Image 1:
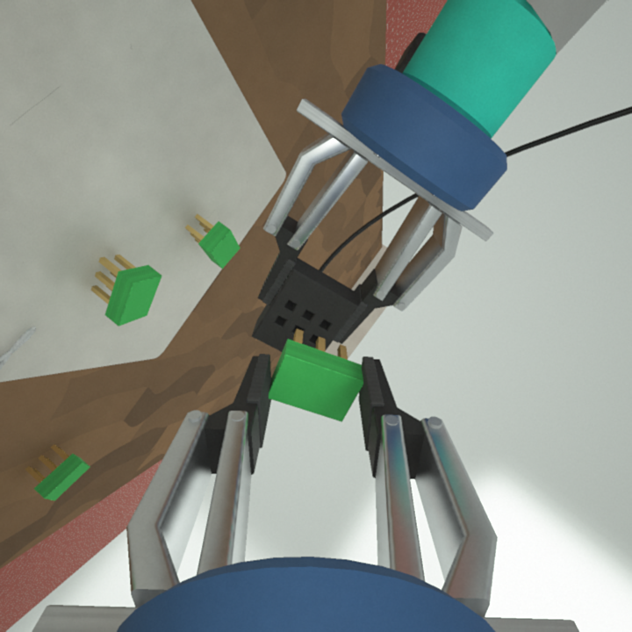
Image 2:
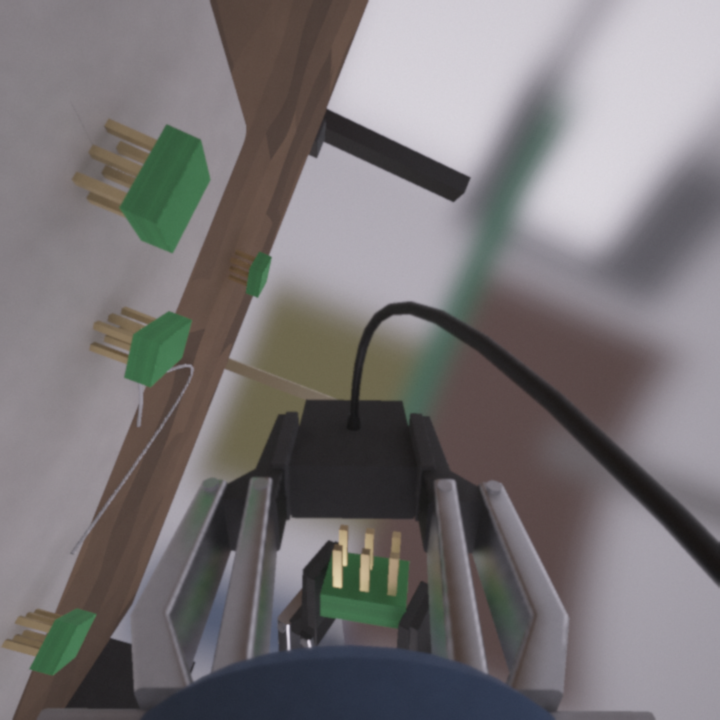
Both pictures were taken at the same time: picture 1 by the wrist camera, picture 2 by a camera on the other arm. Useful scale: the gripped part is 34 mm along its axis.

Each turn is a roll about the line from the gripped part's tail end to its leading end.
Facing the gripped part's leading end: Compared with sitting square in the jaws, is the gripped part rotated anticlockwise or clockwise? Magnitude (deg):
21° anticlockwise
